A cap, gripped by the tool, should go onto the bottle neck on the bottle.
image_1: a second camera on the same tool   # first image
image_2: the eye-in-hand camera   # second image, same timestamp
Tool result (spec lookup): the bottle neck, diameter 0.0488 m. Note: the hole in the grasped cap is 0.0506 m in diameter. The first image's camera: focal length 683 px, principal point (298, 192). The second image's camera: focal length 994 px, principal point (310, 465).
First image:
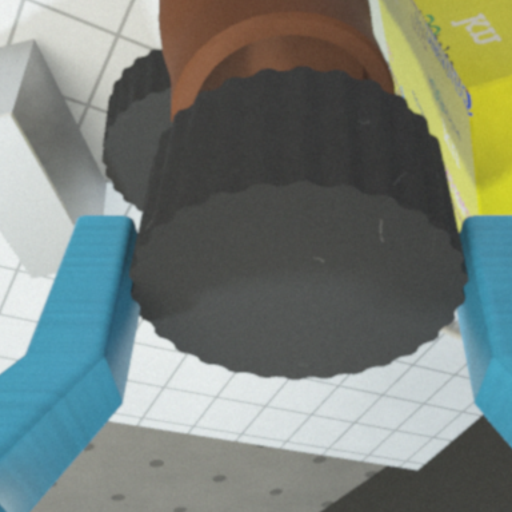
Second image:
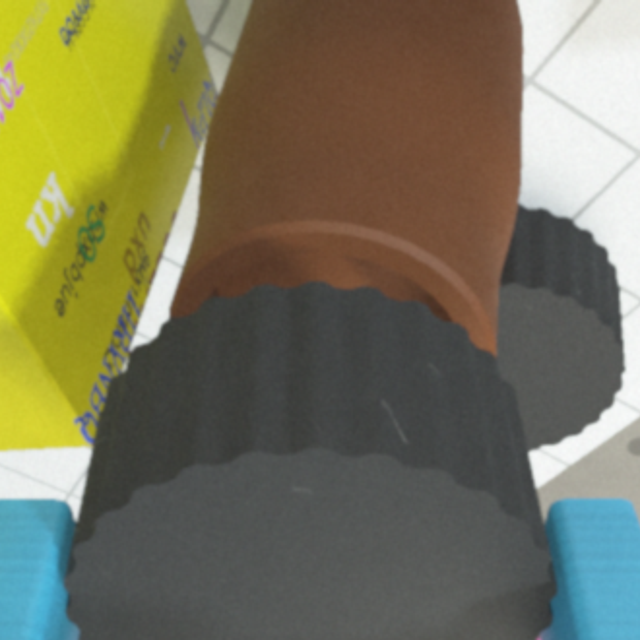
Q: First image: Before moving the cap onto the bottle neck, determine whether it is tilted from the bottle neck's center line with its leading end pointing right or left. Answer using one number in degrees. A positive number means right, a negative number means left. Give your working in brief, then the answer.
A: Leading end at (298, 184)
20 mm back along its center line: (298, 266)
If it were straight, that would be at (314, 258)
The difference has a component of 17.5 px left
At about 5.73 px/mm, that's 17.5 / 5.73 = 3.1 mm
Its back end leans asin(3.1 / 20) = 9° that way, so its leading end points right
Answer: 9
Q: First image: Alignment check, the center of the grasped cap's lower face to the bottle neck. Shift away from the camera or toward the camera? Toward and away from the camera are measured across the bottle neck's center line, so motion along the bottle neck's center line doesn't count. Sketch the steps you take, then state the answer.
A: The first image: leading end at (298, 184), bottle neck at (286, 119)
The second image: leading end at (310, 453), bottle neck at (328, 358)
Let g be the gap along the axis, d the offset away from the first image's camera, and s the offset to the right in the first image
s ≈ -0.4 mm
In the first image it looks 12.9 mm out along the axis: 0.58 g + 0.81 d = 12.9
In the second image it looks 12.9 mm out along the axis: 0.72 g - 0.66 d + 0.19 s = 12.9
Solving: g = 19.7 mm, d = 1.8 mm
Answer: Toward
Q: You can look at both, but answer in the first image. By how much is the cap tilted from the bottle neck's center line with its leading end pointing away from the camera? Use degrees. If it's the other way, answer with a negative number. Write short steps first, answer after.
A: Leading end at (298, 184)
20 mm back along its center line: (298, 266)
If it were straight, that would be at (314, 258)
The difference has a component of 5.7 px away from the camera
At about 3.9 px/mm, that's 5.7 / 3.9 = 1.5 mm
Its back end leans asin(1.5 / 20) = 4° that way, so its leading end points toward the camera
Answer: -4
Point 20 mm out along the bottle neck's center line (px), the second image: (309, 464)
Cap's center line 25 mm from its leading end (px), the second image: (310, 606)
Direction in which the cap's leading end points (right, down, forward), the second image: [0.00, -0.73, 0.69]
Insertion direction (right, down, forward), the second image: [0.14, -0.78, 0.61]
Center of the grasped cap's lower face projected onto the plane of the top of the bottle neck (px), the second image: (329, 349)
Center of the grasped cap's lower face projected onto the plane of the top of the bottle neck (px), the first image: (286, 126)
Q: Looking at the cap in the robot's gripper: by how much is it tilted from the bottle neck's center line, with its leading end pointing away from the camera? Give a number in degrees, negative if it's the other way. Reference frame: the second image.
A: 6
